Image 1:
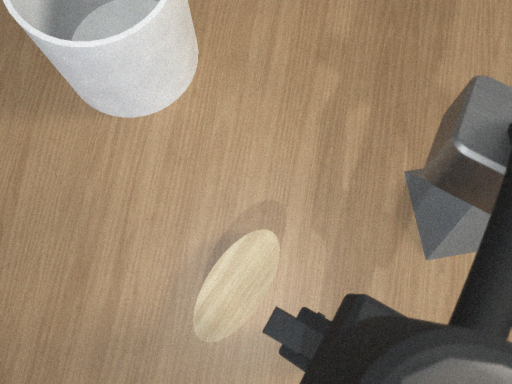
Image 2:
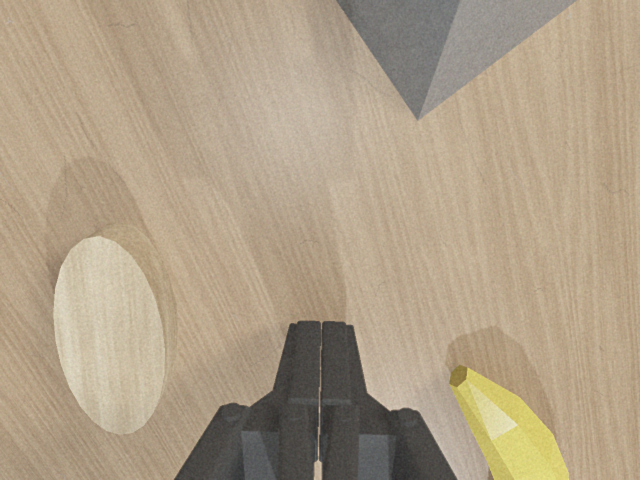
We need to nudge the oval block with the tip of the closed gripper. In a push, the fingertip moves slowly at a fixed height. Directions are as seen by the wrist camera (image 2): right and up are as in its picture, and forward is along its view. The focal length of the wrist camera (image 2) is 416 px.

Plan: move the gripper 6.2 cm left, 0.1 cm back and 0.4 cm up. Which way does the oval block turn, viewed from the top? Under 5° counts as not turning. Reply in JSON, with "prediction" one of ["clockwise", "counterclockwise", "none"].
{"prediction": "none"}

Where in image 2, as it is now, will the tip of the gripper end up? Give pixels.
(138, 335)

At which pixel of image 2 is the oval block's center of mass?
(119, 333)

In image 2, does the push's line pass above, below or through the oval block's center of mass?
Through it

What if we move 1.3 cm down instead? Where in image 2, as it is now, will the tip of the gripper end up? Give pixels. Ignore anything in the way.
(320, 386)
